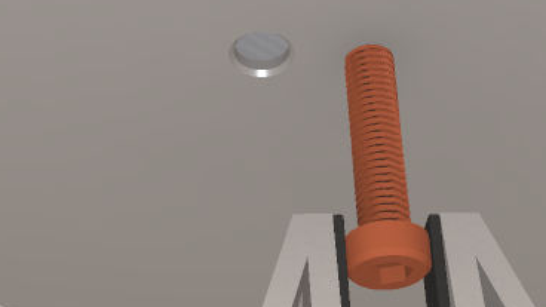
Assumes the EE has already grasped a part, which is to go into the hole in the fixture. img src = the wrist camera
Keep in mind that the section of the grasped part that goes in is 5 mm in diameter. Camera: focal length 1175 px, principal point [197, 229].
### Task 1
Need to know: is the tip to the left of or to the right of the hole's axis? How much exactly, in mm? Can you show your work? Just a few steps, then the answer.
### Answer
Tip at [368, 58], hole at [261, 54]
Gap along the axis ≈ 0.3 mm
Pushed straight in, it lands at [368, 56]
Its miss has a component of 106.9 px to the right
Scale that way ≈ 10.06 px/mm
Offset = 106.9 / 10.06 = 10.6 mm
Answer: right, 10.6 mm
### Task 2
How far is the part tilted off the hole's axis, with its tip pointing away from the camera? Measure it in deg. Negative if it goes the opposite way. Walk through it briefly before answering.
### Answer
Tip at [368, 58]
20 mm back along its center line: [385, 233]
If it were straight, that would be at [378, 224]
The difference has a component of 9.9 px further from the camera
At about 6.2 px/mm, that's 9.9 / 6.2 = 1.6 mm
Its rear end leans asin(1.6 / 20) = 5° that way, so its tip points nearer to the camera
Answer: -5
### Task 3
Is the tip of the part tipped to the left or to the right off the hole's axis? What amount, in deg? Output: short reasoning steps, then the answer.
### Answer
Tip at [368, 58]
20 mm back along its center line: [385, 233]
If it were straight, that would be at [378, 224]
The difference has a component of 6.5 px to the right
At about 11.15 px/mm, that's 6.5 / 11.15 = 0.6 mm
Its rear end leans asin(0.6 / 20) = 2° that way, so its tip points to the left
Answer: left, 2°
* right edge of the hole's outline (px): [289, 53]
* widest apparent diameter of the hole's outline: 56 px
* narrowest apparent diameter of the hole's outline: 38 px
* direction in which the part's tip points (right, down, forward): [0.00, -0.87, 0.50]
